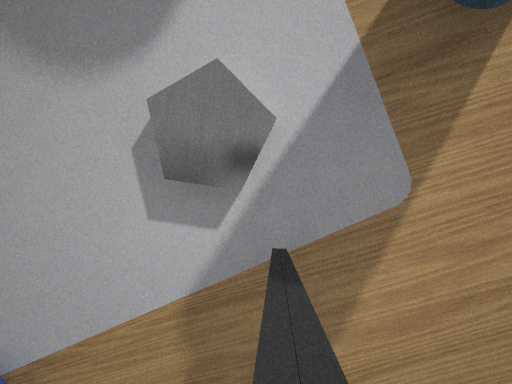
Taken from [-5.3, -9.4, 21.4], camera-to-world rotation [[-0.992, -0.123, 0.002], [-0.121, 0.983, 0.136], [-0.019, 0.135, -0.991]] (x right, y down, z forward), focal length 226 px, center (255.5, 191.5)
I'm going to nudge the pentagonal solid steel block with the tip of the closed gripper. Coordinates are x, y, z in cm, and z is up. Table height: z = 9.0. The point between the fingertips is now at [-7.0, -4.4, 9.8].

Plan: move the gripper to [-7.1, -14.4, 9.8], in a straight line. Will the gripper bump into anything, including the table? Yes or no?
No
